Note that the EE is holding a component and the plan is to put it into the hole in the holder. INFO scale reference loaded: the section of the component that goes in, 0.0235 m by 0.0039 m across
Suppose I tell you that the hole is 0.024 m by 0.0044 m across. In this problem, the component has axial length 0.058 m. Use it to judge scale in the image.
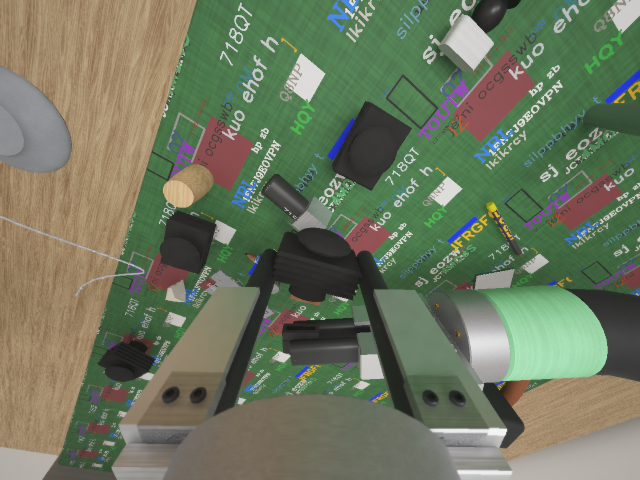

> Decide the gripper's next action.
Tilt the component's rear end 16 degrees left, pivoting on its tip. Move the component 2.9 mm left and 1.8 mm farther from the camera. Then slide it straight in.

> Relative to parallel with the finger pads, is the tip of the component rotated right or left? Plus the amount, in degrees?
left, 16 degrees

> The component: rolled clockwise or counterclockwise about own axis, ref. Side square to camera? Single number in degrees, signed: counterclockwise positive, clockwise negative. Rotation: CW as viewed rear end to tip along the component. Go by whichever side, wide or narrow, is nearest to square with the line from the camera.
8
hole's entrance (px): x=301, y=328
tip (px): x=304, y=300
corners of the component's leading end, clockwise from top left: x=290, y=296, x=318, y=302, x=318, y=305, x=290, y=298
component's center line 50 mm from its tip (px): x=323, y=244
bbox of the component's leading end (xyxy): [290, 296, 318, 305]
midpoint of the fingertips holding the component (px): x=317, y=262
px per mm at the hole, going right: 1.2
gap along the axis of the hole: 27.9 mm
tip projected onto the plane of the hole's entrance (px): x=304, y=329
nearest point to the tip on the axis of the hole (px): x=300, y=299
